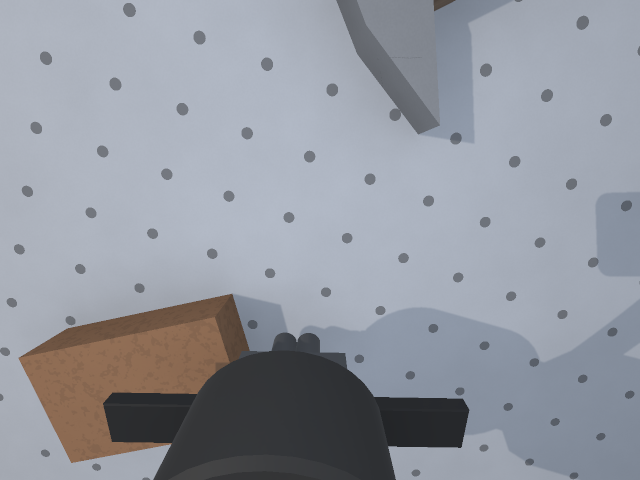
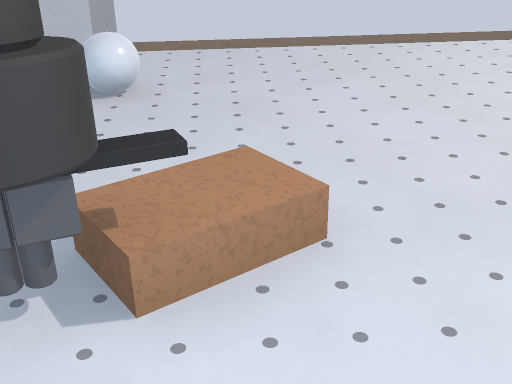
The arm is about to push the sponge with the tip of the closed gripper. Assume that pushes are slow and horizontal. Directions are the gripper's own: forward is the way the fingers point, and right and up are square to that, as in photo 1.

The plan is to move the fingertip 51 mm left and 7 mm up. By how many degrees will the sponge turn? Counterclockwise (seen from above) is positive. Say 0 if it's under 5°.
17
